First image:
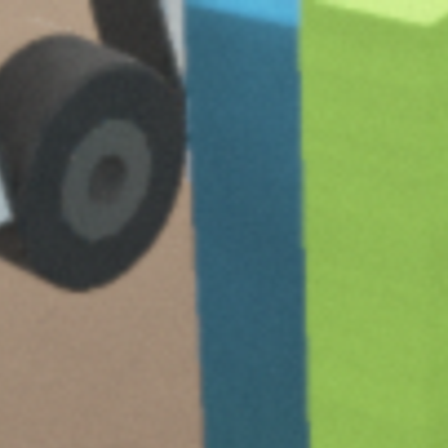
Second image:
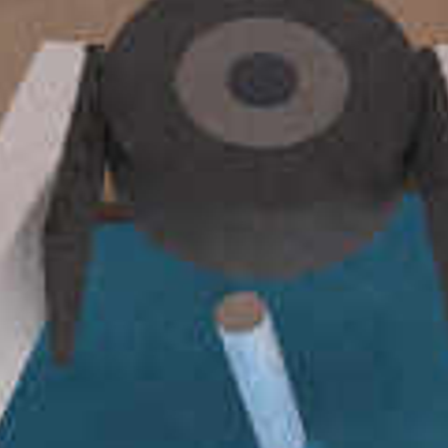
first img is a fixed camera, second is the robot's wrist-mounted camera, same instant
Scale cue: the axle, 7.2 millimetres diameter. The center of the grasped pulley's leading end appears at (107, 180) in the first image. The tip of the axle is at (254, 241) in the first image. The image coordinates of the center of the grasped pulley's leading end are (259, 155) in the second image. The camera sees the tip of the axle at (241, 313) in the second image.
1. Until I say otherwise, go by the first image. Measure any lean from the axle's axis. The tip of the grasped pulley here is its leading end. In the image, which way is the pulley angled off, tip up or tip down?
Tip down

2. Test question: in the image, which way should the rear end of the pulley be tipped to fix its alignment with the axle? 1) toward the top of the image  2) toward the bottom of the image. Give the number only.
2

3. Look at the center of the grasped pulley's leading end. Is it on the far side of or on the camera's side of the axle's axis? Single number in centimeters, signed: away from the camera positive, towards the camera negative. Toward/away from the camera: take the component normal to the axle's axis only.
0.72

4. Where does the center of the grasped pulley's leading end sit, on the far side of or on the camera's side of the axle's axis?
Far side

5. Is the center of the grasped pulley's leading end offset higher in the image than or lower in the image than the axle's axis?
Higher

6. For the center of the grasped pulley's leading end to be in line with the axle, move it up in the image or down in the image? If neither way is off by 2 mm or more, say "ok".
Down

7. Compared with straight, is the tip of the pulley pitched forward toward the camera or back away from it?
The tip is pitched forward toward the camera.
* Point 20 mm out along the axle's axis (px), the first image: (140, 213)
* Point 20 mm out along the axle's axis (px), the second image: (212, 222)
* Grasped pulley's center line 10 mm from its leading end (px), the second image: (261, 101)
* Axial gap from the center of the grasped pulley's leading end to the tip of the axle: 3.13 cm
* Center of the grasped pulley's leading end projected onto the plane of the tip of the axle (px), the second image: (299, 306)
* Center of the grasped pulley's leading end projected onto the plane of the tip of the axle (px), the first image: (282, 223)
